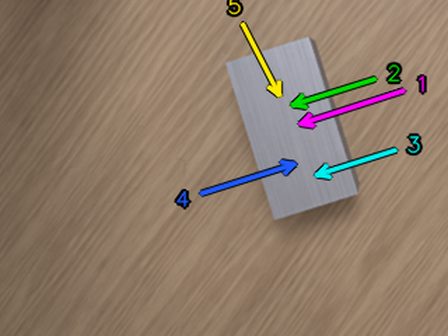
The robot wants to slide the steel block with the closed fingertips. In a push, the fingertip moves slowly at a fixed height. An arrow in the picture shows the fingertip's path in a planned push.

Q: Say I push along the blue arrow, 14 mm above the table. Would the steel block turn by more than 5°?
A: Yes

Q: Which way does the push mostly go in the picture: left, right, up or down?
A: right

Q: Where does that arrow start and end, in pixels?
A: From [201, 193] to [294, 164]
